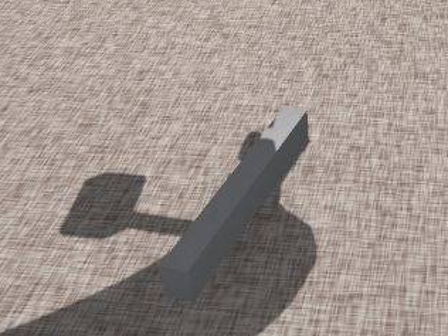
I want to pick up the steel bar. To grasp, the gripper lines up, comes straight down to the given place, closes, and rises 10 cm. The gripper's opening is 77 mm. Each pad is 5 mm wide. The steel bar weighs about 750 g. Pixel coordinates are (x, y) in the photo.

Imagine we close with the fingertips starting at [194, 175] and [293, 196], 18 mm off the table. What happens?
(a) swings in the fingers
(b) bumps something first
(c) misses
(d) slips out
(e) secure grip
e
